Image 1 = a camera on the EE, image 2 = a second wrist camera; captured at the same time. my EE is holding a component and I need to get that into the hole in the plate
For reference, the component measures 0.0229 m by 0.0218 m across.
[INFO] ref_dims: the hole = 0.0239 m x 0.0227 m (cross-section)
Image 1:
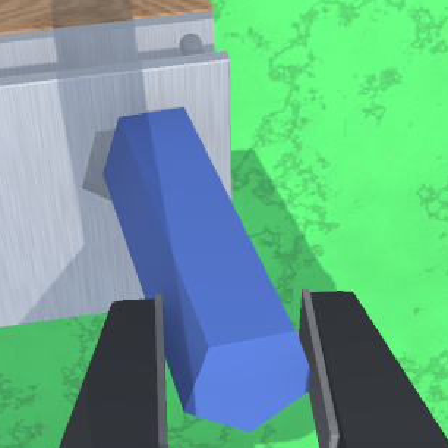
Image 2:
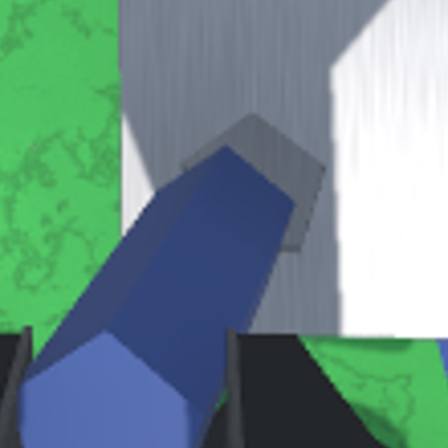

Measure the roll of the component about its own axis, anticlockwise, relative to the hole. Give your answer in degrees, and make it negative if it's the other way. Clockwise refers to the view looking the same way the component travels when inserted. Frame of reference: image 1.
-1.2

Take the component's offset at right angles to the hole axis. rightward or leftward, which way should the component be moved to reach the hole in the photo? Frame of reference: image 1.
leftward

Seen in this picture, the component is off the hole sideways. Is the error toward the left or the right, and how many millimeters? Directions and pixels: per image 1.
Toward the right, 5 mm

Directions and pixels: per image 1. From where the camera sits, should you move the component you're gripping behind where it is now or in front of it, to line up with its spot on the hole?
Behind

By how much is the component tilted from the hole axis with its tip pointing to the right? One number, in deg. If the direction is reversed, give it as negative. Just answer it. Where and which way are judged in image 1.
-5.4

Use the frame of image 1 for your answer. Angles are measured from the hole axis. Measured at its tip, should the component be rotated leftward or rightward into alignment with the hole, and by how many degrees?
Rightward, 5.4°
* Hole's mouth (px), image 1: [133, 166]
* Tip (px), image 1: [153, 151]
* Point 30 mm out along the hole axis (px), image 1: [151, 250]
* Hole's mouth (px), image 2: [253, 189]
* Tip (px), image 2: [225, 219]
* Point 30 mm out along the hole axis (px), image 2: [236, 257]
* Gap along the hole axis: 2 mm
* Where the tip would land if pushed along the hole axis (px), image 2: [226, 216]
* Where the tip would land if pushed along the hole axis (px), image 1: [152, 147]

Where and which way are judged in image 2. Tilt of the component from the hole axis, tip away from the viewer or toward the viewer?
Toward

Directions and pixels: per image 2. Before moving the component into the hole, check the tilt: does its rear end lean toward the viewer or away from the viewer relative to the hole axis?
Away

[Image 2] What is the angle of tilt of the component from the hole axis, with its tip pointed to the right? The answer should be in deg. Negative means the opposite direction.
5.2
